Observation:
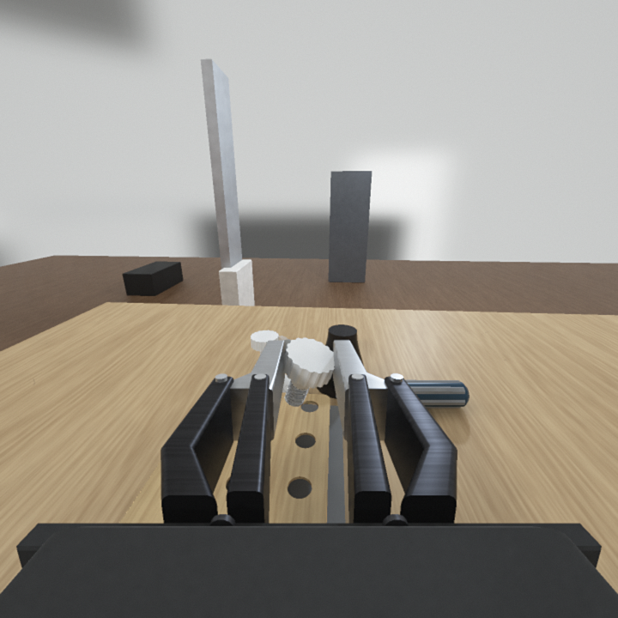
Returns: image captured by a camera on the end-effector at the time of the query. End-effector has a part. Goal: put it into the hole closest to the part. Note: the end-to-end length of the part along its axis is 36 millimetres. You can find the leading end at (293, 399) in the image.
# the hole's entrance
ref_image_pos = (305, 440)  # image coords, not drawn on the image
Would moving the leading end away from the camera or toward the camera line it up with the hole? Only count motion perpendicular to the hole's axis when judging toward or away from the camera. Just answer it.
toward

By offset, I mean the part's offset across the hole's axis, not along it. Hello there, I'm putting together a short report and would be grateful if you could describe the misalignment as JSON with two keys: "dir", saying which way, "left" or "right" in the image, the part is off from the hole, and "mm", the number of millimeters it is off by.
{"dir": "left", "mm": 6.7}

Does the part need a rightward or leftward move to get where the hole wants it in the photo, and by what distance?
Rightward, 6.7 mm

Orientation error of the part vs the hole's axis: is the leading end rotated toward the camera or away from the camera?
away
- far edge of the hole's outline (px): (305, 432)
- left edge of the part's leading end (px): (284, 397)
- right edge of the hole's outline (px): (315, 439)
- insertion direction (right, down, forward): [0.00, 0.94, 0.34]
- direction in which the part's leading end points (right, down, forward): [-0.30, 0.83, 0.48]
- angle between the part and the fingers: 74 degrees
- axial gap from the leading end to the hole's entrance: 28.3 mm
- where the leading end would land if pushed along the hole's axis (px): (294, 437)
